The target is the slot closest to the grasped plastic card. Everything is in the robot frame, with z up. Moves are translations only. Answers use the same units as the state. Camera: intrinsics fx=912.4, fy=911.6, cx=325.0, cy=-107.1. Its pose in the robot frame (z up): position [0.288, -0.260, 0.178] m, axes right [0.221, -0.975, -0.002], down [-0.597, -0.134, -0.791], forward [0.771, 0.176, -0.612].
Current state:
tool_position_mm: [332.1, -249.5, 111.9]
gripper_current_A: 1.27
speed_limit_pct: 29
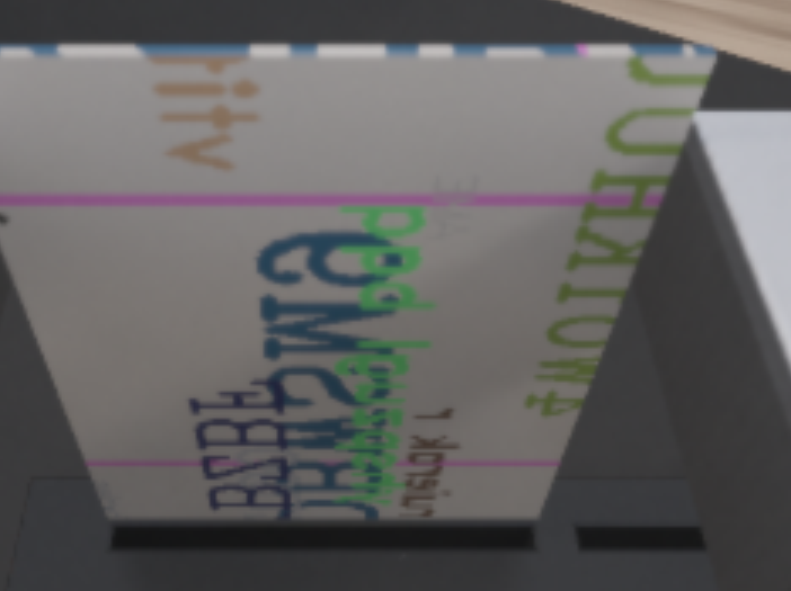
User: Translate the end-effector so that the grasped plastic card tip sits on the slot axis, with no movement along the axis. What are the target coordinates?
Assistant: [332.1, -249.4, 111.9]
